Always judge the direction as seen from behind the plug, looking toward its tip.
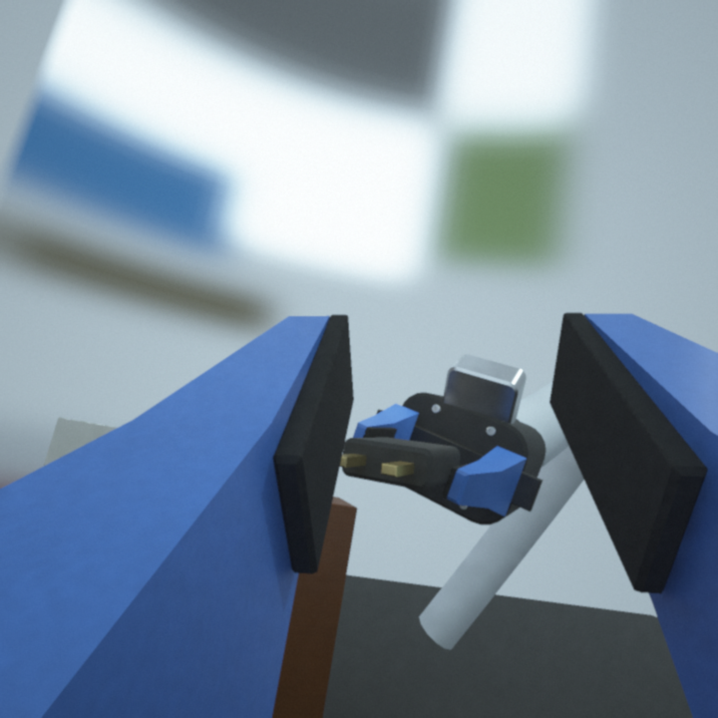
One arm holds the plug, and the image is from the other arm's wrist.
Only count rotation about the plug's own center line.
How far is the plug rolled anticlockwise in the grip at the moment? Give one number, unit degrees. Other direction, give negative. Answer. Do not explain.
-16
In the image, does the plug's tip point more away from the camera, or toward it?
Toward
